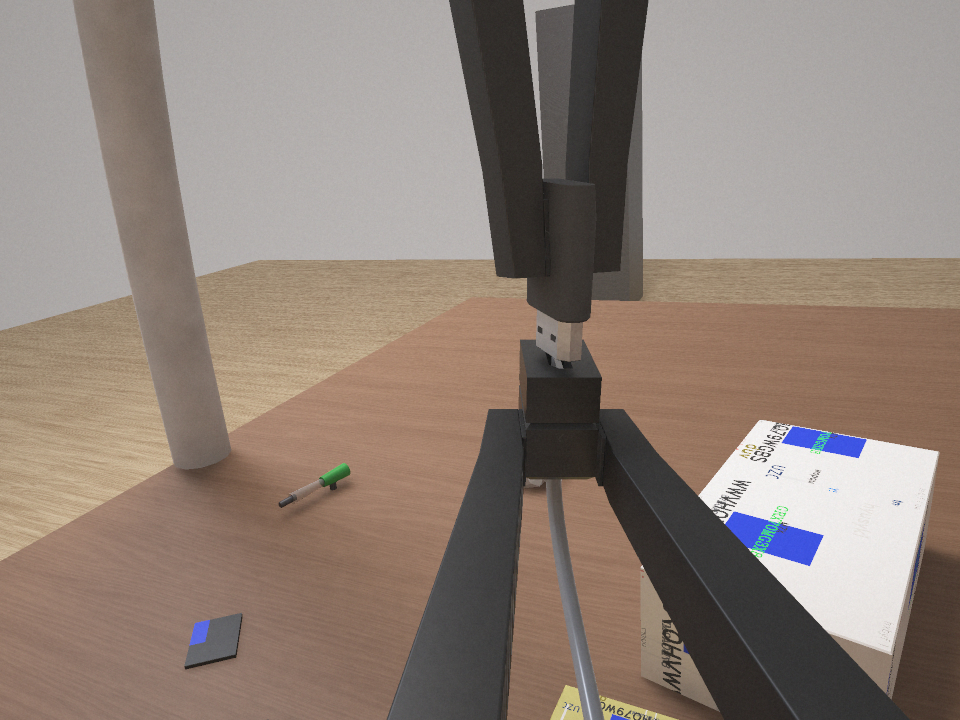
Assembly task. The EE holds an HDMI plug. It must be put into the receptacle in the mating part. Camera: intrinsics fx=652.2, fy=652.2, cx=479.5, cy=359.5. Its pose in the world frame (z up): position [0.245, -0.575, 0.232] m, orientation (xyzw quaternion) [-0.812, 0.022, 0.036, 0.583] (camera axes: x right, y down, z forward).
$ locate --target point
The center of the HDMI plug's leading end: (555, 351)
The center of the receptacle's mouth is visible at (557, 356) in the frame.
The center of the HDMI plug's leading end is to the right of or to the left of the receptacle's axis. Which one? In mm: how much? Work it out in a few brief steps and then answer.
Tip at (555, 351), receptacle at (557, 356)
Gap along the axis ≈ 1.7 mm
Pushed straight in, it lands at (555, 359)
Its miss has a component of 2.5 px left
Scale that way ≈ 4.69 px/mm
Offset = 2.5 / 4.69 = 0.5 mm
Answer: 0.5 mm left
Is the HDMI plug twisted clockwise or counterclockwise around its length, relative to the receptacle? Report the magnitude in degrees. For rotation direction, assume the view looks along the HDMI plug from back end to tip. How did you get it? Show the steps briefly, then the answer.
Across its tip, its midline runs from (545, 353) to (564, 350)
Matched to the receptacle, that would run from (544, 351) to (565, 351)
So it's rolled about 21° counterclockwise
Answer: 21° counterclockwise
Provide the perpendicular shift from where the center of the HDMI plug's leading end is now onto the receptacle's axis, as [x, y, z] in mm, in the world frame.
[0.7, 1.6, 0.0]
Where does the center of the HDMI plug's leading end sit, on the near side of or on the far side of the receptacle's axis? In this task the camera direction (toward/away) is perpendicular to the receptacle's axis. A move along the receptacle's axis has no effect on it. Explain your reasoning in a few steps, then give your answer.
Tip at (555, 351), receptacle at (557, 356)
Gap along the axis ≈ 1.7 mm
Pushed straight in, it lands at (555, 359)
Its miss has a component of 2.5 px to the near side
Scale that way ≈ 1.55 px/mm
Offset = 2.5 / 1.55 = 1.6 mm
Answer: Near side
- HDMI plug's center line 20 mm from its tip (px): (559, 258)
